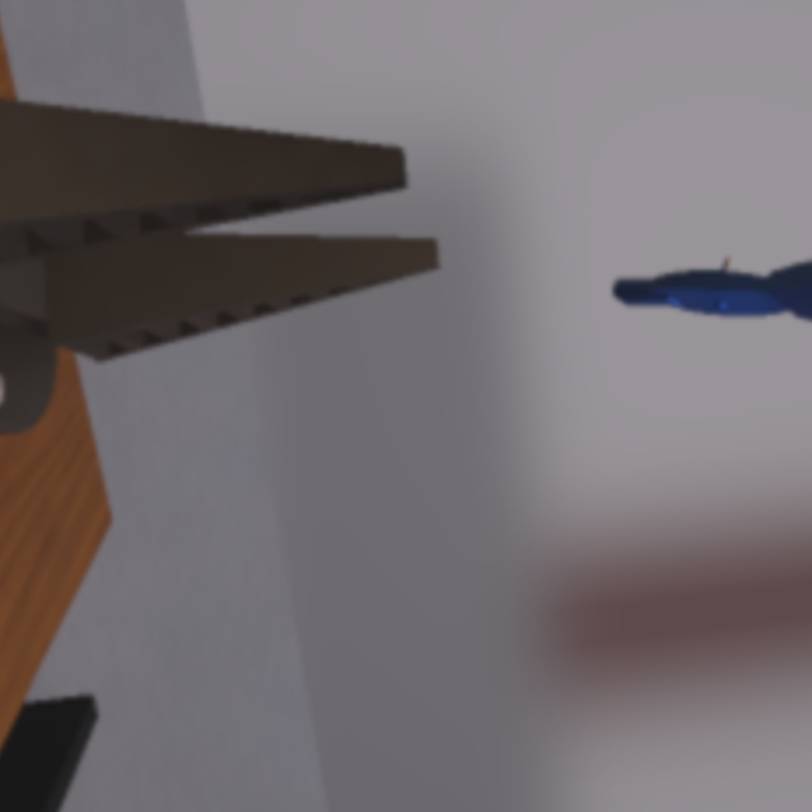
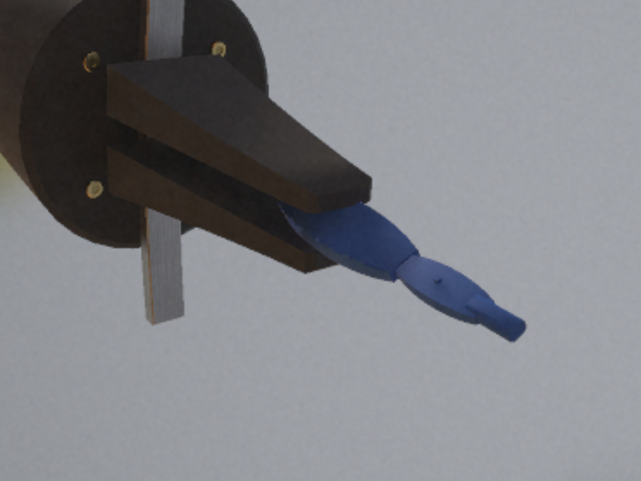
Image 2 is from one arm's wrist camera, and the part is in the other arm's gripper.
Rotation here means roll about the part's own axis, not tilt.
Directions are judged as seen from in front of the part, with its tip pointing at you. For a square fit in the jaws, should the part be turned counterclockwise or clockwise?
clockwise
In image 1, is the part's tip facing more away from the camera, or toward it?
away
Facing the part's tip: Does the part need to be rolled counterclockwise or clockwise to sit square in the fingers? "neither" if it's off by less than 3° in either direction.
clockwise
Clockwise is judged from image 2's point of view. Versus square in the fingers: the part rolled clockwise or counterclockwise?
counterclockwise
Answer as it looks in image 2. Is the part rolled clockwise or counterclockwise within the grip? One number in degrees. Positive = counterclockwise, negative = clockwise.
27
